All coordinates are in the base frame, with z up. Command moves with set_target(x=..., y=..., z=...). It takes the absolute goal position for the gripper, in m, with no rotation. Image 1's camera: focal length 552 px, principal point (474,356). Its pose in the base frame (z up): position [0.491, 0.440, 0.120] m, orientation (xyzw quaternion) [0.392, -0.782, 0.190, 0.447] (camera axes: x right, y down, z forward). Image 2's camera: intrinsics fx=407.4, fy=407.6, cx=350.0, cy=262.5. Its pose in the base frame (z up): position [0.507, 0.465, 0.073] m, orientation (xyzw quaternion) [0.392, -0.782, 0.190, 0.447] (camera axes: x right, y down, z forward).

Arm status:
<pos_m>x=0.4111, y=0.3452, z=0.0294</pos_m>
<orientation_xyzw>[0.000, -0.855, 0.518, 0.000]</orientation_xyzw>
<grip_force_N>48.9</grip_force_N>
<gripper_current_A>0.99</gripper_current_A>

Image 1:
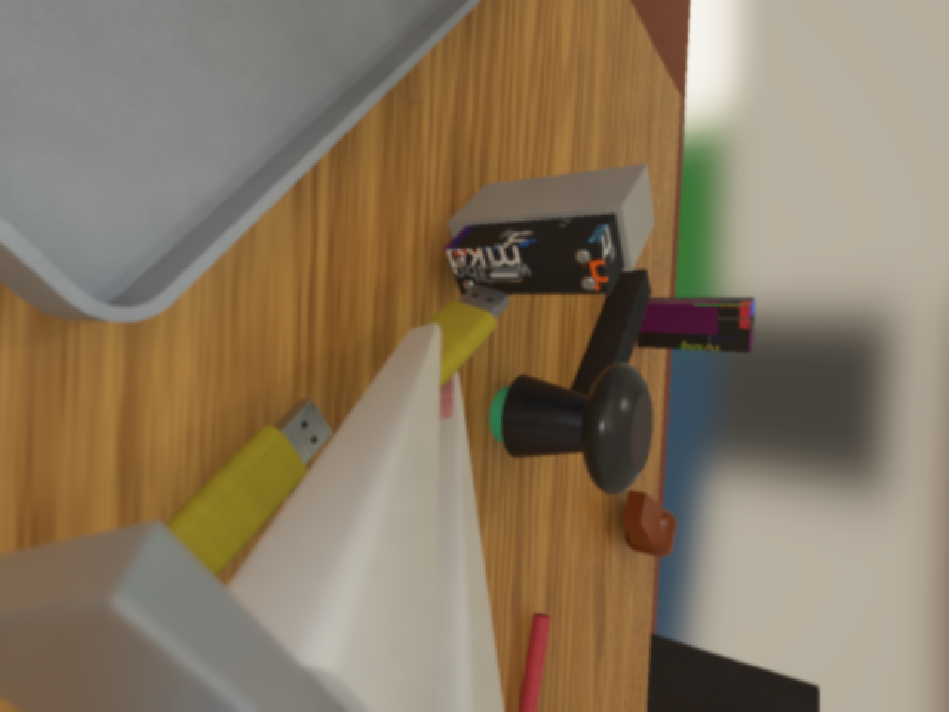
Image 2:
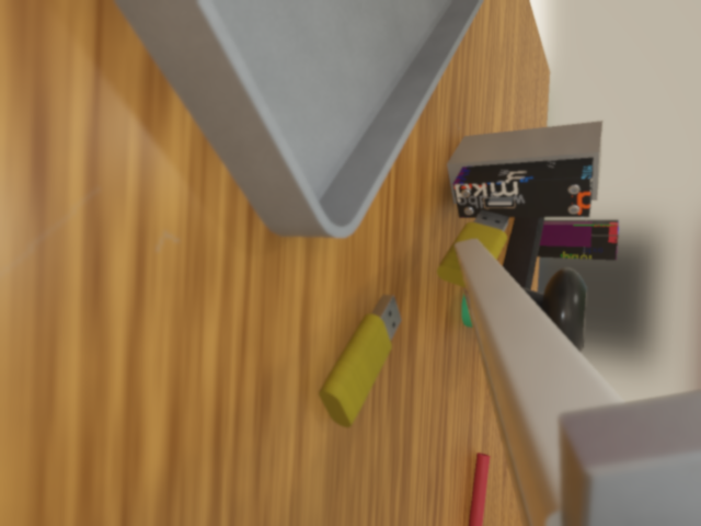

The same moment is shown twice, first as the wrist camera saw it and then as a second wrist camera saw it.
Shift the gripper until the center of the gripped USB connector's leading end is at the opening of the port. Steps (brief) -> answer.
Now at x=0.4111, y=0.3452, z=0.0294
Move by x=0.0025, y=-0.0078, z=0.0007
x: 0.4111 + 0.0025 = 0.4136
y: 0.3452 - 0.0078 = 0.3374
z: 0.0294 + 0.0007 = 0.0301
Answer: set_target(x=0.4136, y=0.3374, z=0.0301)

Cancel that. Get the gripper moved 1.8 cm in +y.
set_target(x=0.4111, y=0.3632, z=0.0294)

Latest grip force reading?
48.9 N
